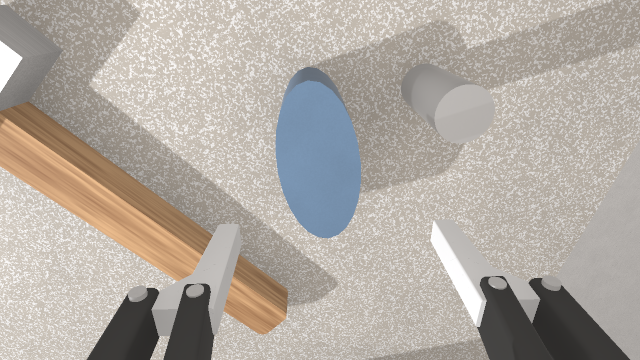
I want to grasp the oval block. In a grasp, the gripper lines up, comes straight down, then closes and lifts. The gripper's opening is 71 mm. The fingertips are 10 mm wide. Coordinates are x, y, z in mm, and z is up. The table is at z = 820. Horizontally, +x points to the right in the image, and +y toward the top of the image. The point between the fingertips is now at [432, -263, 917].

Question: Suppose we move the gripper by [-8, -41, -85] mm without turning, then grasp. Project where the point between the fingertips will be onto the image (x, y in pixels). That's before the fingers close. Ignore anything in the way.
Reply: [312, 212]

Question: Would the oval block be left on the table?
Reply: Yes

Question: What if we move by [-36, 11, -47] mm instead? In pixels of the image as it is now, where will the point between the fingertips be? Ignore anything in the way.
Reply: [253, 159]

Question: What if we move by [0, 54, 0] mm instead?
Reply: [340, 86]
